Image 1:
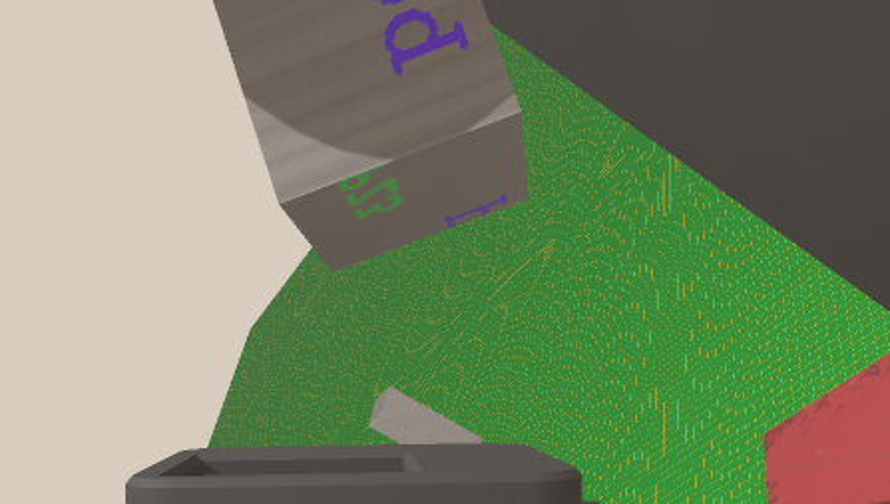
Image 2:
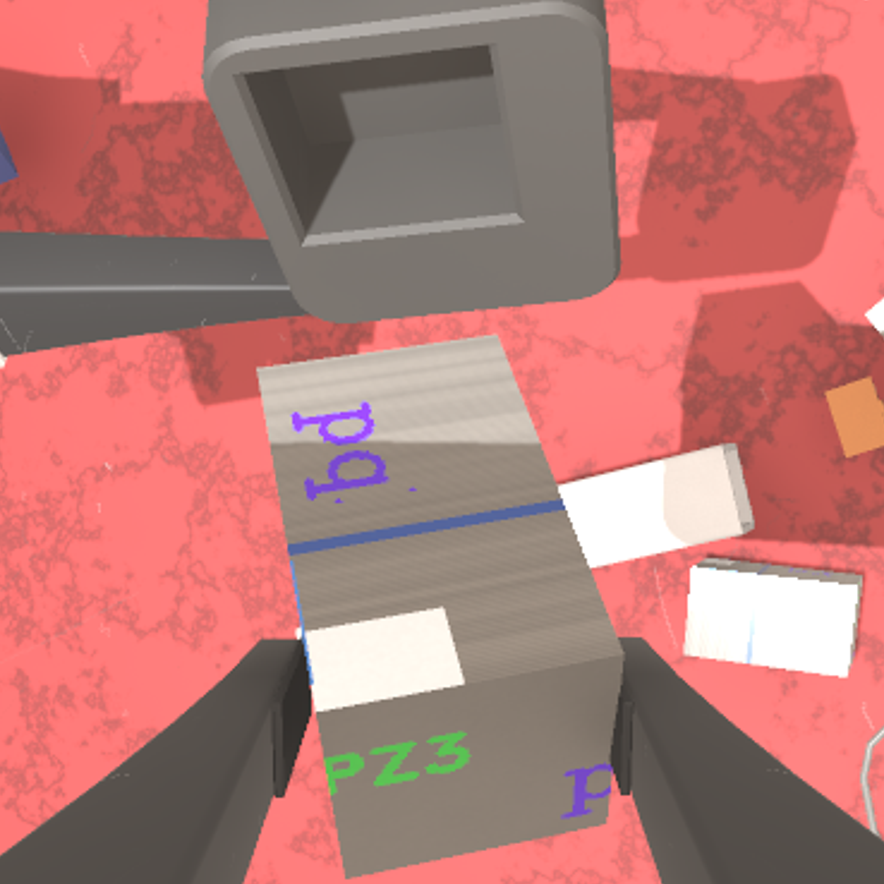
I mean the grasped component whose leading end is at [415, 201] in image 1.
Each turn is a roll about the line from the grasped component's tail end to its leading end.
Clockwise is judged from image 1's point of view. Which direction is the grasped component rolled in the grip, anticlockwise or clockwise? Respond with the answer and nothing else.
Clockwise
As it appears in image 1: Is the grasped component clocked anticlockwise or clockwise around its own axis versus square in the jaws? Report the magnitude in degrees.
Clockwise, 2°
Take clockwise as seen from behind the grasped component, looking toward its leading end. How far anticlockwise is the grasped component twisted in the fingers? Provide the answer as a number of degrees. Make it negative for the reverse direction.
2
